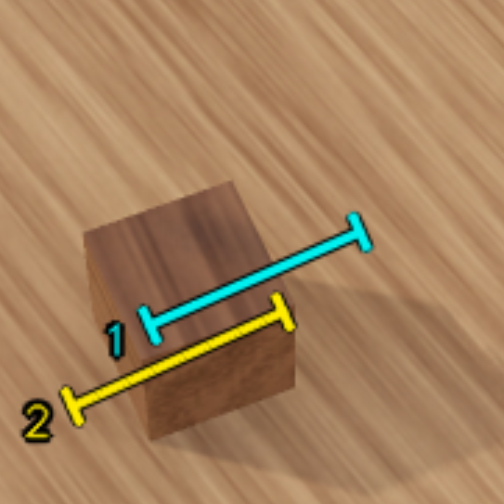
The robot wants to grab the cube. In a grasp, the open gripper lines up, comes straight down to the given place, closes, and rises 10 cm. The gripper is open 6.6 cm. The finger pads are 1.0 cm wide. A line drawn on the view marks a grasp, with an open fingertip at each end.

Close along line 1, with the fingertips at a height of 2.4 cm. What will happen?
A finger hits the cube on the way in.
